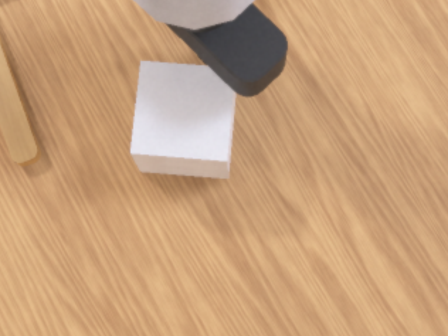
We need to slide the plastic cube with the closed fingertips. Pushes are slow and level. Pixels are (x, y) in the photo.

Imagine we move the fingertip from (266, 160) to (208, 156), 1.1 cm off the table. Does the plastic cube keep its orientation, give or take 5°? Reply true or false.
false

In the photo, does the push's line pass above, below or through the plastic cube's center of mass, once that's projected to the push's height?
Below it

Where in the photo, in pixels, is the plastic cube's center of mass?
(186, 121)
